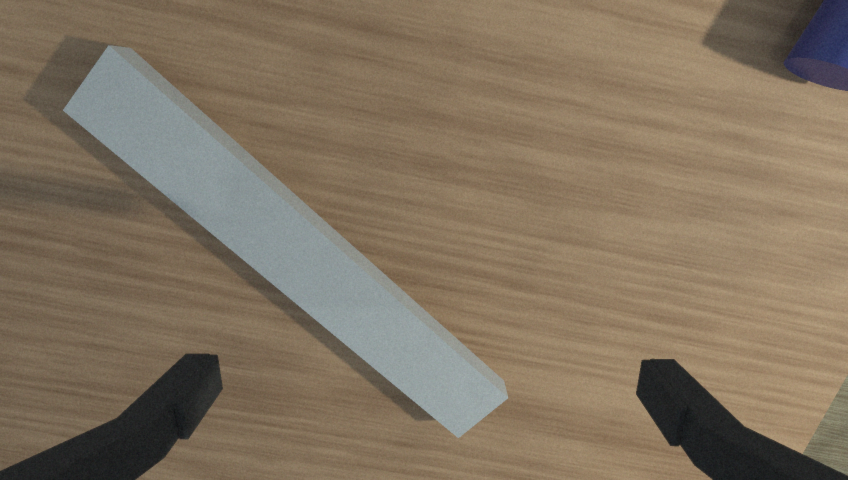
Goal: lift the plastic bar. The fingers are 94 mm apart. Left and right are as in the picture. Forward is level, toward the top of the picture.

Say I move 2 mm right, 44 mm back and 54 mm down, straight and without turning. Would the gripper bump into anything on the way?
No.
